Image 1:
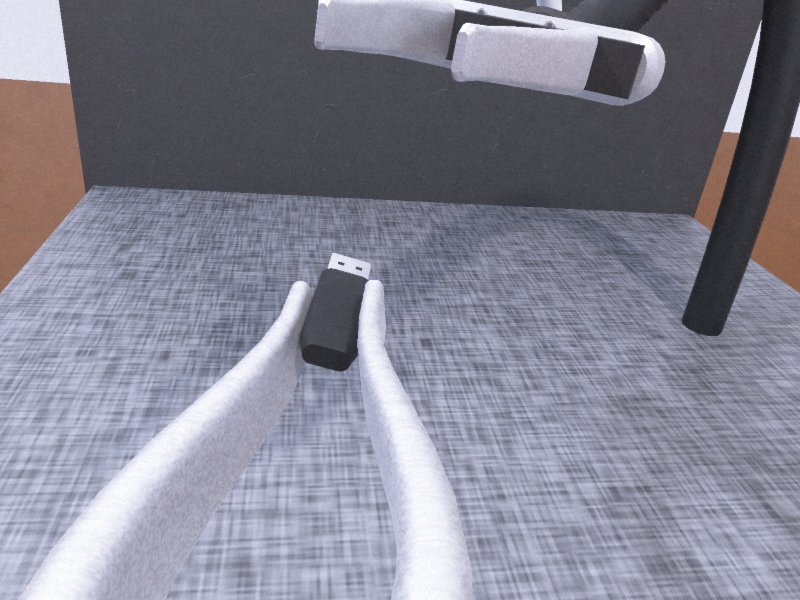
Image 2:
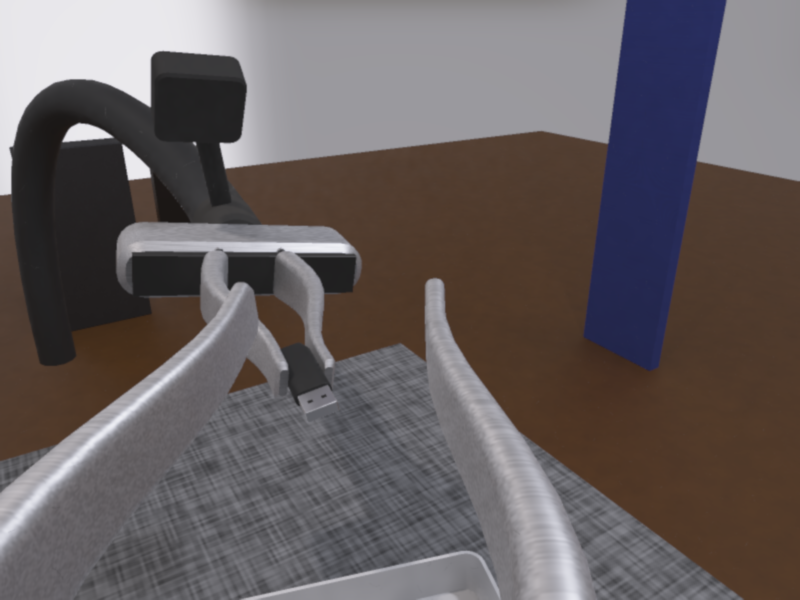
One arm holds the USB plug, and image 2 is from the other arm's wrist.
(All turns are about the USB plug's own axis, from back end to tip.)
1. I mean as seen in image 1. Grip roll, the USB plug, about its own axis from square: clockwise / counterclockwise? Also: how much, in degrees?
clockwise, 19 degrees
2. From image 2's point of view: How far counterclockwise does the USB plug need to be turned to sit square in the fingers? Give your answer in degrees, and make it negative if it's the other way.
-19
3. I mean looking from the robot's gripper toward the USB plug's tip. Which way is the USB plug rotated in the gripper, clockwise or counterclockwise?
clockwise
